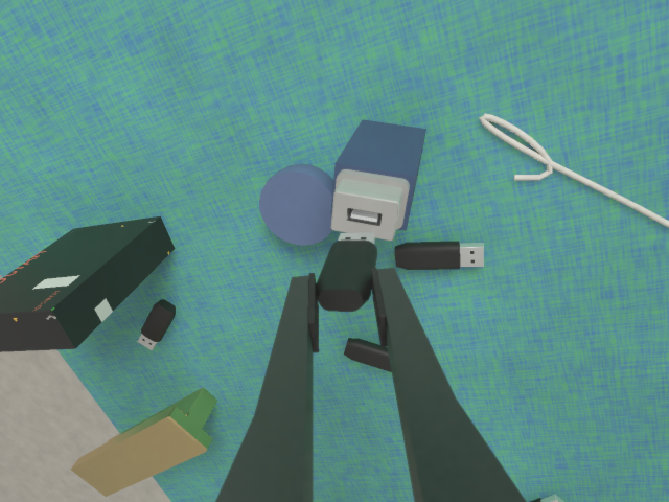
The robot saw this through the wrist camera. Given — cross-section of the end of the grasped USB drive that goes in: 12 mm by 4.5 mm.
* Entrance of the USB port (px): (363,217)
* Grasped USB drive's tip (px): (357,238)
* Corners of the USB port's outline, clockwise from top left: (347,207), (382,213), (380,226), (346,220)
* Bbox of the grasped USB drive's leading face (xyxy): [340, 232, 374, 244]
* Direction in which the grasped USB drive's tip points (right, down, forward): [0.15, -0.40, 0.91]
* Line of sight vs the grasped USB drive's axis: 22 degrees
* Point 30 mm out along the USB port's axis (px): (347,260)
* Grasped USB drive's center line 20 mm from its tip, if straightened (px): (346,268)
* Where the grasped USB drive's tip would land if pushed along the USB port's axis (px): (361,228)
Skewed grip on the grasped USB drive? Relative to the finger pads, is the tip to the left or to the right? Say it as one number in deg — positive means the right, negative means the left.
9
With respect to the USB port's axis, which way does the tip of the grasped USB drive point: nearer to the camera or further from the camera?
Further
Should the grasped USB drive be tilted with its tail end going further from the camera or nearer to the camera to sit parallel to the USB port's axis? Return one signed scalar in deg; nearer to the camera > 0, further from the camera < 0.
-9
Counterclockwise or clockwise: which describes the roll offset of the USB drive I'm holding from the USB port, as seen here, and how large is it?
Counterclockwise, 10°.
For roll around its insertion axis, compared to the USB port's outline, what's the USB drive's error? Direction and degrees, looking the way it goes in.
Counterclockwise 10°
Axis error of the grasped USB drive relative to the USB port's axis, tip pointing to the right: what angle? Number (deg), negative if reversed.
-2
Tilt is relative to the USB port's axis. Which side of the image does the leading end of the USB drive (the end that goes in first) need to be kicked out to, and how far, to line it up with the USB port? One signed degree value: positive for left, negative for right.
-2°
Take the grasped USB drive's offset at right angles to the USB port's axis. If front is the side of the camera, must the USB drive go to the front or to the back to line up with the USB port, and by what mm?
To the front, 5 mm.
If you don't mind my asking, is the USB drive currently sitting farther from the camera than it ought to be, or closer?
farther
